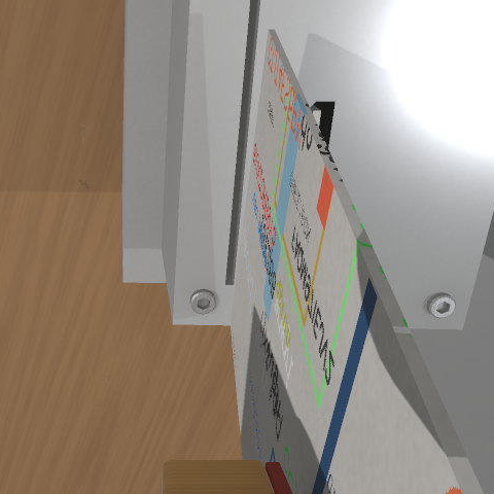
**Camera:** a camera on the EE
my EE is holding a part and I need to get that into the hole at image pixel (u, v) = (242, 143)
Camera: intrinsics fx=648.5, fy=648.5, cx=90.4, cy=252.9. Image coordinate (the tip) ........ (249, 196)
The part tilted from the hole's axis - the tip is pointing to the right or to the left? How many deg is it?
Right, 5 degrees
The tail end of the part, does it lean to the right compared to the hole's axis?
No
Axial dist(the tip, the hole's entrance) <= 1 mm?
No
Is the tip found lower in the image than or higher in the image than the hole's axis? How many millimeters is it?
Lower, 6.8 mm
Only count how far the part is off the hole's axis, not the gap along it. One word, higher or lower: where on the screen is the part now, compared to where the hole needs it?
lower
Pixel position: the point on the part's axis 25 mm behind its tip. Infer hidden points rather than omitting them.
(264, 283)
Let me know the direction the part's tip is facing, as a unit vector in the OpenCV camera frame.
[0.12, -0.54, 0.83]
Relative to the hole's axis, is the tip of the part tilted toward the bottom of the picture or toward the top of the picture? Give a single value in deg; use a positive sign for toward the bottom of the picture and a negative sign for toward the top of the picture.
-9
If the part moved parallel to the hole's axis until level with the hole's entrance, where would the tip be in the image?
(240, 181)
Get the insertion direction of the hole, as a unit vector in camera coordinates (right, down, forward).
[0.04, -0.40, 0.92]
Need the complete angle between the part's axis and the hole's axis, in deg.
10 degrees
